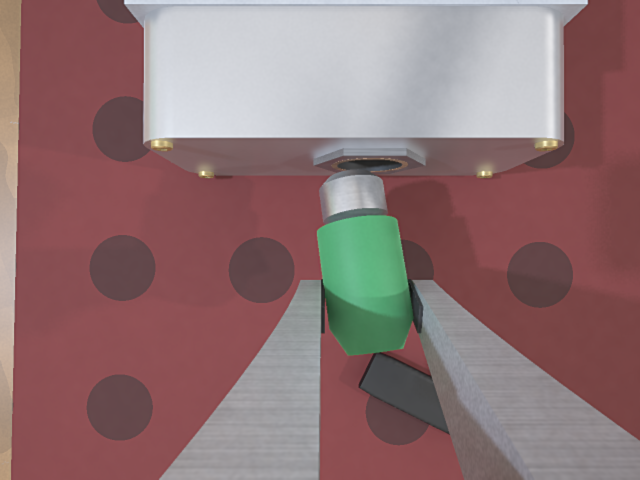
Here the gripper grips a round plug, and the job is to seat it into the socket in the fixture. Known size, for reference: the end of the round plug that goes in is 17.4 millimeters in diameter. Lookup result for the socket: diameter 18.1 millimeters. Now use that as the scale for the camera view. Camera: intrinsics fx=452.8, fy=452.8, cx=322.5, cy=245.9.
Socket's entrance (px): [369, 165]
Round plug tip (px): [349, 178]
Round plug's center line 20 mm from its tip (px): [360, 249]
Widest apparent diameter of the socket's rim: 65 px
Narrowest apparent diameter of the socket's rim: 12 px
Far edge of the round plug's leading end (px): [350, 185]
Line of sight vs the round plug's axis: 70 degrees
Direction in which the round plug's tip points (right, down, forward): [-0.13, -0.97, 0.21]
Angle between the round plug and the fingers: 58 degrees
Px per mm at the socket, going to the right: 3.6
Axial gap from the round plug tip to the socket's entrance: 4 mm
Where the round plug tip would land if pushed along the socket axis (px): [349, 163]
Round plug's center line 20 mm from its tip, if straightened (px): [349, 251]
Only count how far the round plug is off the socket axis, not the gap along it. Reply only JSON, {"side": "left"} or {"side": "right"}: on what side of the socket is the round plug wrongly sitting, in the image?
{"side": "left"}
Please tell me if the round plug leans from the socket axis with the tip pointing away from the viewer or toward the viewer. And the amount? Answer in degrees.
11 degrees away
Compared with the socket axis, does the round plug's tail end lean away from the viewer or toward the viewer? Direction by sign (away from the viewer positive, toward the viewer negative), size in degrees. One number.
-11
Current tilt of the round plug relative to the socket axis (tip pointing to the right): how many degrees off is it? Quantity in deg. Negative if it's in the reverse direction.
-8
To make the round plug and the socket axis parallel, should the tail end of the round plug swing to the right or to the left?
Left
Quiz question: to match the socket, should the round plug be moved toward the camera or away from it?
Away from it
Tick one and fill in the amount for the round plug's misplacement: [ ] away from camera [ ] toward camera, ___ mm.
Toward camera, 3 mm
